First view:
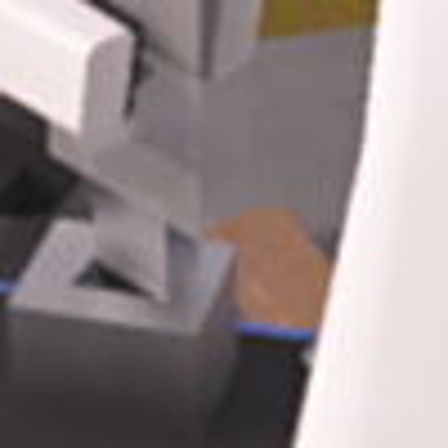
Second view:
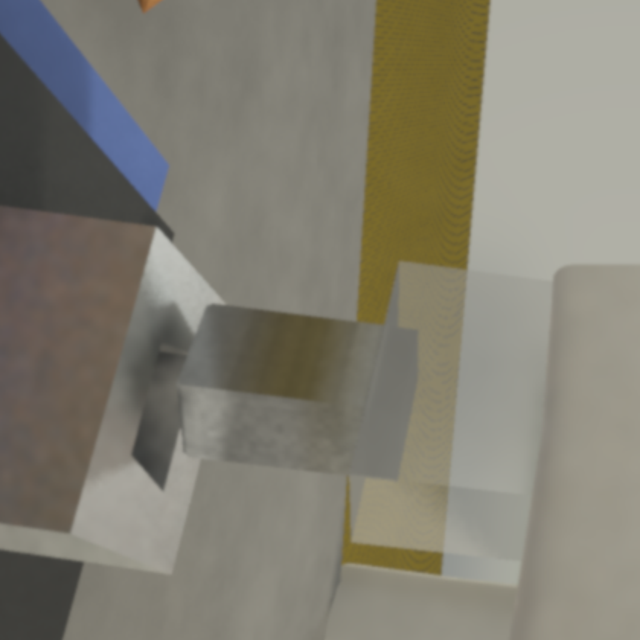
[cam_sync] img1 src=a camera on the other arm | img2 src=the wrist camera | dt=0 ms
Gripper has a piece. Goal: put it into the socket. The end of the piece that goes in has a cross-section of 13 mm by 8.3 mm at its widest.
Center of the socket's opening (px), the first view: (124, 274)
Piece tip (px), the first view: (151, 268)
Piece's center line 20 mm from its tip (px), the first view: (148, 158)
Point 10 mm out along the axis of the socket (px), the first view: (121, 215)
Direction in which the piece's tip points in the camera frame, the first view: [-0.12, 0.67, 0.73]
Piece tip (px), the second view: (196, 373)
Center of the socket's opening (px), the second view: (164, 411)
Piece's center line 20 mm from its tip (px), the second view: (416, 400)
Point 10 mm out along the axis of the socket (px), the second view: (272, 426)
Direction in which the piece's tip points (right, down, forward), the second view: [-0.99, -0.12, -0.09]
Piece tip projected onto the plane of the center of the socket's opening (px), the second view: (176, 370)
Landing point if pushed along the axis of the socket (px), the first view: (151, 279)
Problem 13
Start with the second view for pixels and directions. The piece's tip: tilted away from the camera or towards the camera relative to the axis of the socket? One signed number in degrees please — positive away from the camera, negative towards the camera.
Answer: -8
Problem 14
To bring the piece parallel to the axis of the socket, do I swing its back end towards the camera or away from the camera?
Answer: Towards
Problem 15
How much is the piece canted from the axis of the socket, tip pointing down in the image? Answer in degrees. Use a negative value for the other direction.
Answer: 1
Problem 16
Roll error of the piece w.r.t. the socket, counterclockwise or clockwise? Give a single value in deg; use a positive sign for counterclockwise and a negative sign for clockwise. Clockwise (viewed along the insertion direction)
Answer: -26
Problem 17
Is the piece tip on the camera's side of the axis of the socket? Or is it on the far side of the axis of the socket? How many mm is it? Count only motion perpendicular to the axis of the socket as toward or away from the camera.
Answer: 1 mm to the far side
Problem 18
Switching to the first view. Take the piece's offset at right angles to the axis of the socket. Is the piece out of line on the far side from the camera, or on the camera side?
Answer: On the camera side, 1 mm.
